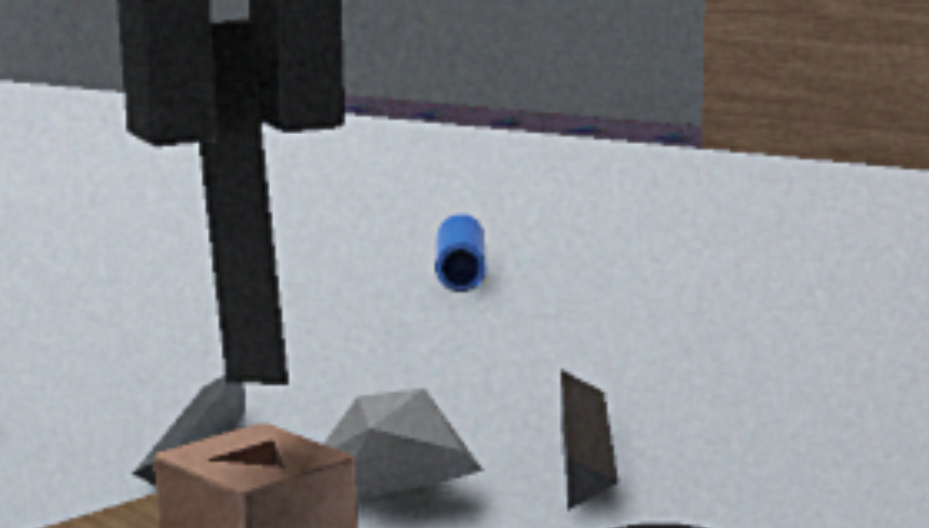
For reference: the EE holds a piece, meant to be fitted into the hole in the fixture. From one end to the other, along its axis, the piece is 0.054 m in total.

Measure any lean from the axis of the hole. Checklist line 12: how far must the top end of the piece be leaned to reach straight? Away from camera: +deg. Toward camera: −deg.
-4°
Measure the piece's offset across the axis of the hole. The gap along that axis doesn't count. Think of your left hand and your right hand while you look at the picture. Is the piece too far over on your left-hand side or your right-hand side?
It's too far over on the right-hand side.
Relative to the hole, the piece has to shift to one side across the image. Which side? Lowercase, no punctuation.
left
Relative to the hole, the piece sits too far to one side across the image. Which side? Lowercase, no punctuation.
right
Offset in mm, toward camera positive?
-5 mm
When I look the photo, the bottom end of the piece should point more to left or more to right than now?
left
